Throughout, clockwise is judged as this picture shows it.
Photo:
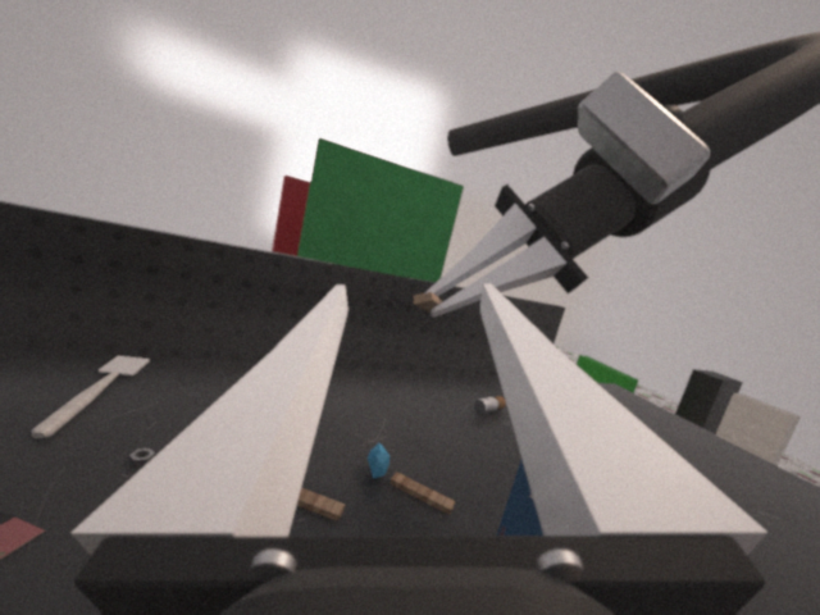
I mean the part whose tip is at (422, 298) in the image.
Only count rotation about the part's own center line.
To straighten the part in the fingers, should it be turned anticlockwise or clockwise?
anticlockwise
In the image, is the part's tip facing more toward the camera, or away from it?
toward
